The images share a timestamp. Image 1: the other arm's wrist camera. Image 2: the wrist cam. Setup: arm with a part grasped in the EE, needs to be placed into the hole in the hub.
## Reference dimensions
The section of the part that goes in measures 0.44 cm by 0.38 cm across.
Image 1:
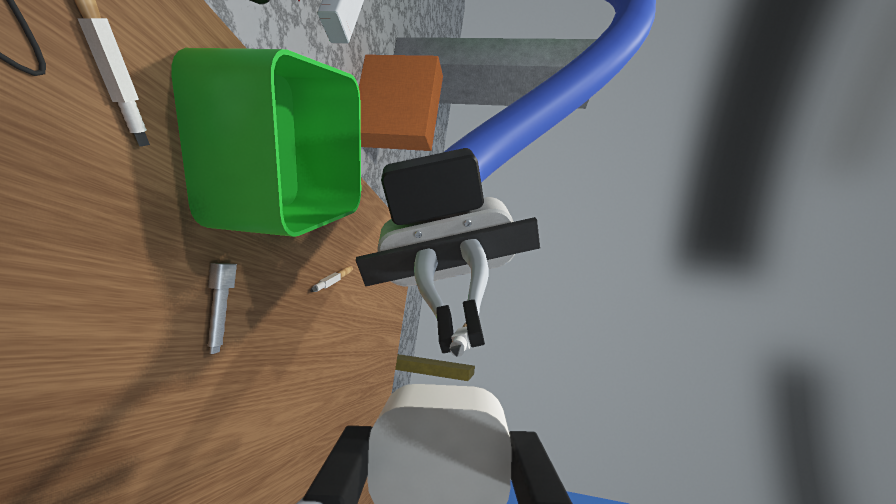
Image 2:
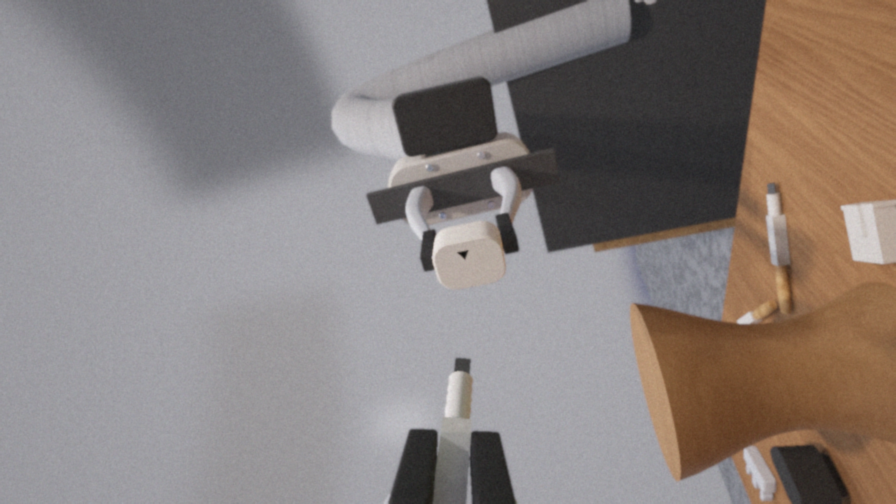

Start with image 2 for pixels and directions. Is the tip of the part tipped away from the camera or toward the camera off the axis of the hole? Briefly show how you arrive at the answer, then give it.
If it were straight, the part would be seen about 44° from end-on
It's seen about 48° from end-on
Its tail end leans 48 - 44 = 4° away from the camera, so its tip points toward the camera
Final answer: toward

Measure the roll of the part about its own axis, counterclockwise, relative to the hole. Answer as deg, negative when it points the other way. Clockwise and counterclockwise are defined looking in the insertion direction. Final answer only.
-15
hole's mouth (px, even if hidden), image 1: (449, 409)
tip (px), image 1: (455, 351)
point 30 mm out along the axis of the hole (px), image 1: (452, 374)
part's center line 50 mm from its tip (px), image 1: (465, 334)
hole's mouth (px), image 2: (463, 254)
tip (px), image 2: (463, 360)
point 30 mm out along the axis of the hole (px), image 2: (463, 294)
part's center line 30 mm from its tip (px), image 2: (453, 464)
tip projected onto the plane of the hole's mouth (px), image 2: (463, 254)
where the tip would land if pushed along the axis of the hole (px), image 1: (449, 409)
